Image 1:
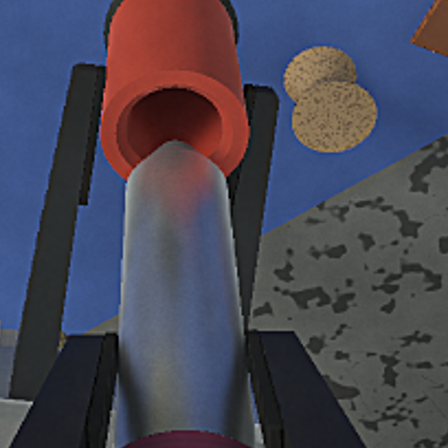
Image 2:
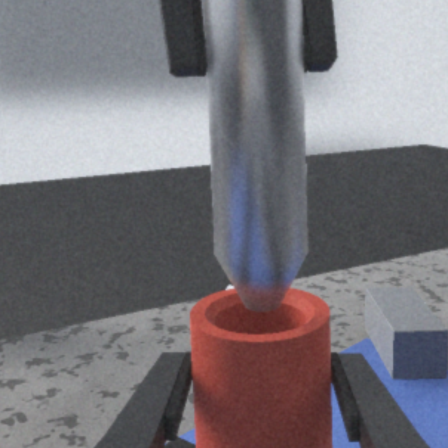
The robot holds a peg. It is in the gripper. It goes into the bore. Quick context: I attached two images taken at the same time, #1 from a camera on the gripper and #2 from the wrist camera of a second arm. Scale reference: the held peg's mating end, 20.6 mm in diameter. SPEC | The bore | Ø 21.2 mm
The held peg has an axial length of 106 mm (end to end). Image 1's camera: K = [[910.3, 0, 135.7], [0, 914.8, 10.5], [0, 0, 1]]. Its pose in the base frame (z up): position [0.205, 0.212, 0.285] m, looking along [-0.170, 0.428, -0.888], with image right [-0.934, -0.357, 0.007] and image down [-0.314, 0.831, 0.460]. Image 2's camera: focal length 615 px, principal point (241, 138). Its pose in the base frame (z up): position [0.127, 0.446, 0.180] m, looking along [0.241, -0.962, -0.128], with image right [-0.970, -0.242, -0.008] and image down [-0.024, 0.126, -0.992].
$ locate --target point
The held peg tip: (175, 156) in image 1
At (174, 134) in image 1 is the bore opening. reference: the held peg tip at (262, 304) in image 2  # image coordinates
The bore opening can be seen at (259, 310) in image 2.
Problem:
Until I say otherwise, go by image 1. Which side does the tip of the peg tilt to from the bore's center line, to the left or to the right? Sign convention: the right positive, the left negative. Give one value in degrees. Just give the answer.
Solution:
0
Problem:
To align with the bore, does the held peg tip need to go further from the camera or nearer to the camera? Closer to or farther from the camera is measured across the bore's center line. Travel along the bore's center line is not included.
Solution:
nearer
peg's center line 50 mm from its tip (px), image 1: (181, 335)
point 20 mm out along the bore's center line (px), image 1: (176, 193)
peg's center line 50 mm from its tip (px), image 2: (255, 81)
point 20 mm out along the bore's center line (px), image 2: (256, 226)
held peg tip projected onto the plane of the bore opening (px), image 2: (263, 316)
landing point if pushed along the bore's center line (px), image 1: (175, 148)
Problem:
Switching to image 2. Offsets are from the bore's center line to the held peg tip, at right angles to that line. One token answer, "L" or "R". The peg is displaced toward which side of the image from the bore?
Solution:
R
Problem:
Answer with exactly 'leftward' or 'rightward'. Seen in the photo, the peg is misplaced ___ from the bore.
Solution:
rightward
